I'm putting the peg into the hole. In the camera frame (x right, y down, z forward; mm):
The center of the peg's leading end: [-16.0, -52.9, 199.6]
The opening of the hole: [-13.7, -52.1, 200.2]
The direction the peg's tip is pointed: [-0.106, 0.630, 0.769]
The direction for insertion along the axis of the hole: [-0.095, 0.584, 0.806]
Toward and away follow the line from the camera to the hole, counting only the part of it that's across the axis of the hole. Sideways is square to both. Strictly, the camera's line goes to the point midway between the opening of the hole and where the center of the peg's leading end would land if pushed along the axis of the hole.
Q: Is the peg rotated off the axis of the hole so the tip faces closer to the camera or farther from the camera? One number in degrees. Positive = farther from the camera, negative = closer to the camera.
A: -3
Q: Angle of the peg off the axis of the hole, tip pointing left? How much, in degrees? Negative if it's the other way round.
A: 1
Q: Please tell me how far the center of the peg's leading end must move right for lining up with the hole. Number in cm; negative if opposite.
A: 0.2
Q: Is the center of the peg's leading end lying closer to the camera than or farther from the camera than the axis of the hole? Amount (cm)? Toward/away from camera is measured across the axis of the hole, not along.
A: 0.0 cm
